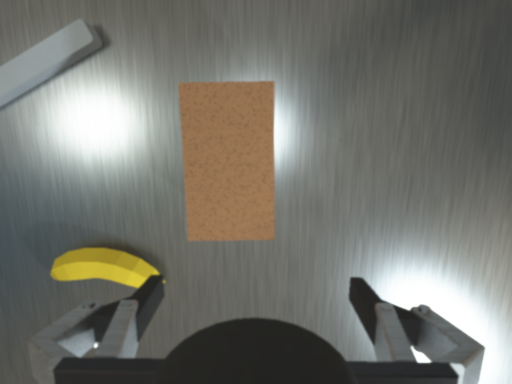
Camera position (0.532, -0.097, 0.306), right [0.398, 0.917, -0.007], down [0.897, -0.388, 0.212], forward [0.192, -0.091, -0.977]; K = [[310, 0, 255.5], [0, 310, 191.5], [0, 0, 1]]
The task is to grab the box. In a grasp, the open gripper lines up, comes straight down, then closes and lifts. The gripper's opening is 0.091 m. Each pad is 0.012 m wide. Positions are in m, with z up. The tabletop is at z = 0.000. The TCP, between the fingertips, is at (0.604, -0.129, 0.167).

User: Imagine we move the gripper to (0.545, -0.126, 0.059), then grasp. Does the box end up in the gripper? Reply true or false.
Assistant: true

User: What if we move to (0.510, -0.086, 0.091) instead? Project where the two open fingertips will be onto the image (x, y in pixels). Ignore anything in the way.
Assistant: (191, 86) and (329, 87)

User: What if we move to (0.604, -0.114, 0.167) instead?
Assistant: (191, 274) and (378, 277)

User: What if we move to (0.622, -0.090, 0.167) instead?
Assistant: (252, 289) and (437, 291)

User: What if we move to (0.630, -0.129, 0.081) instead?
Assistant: (212, 258) and (329, 260)
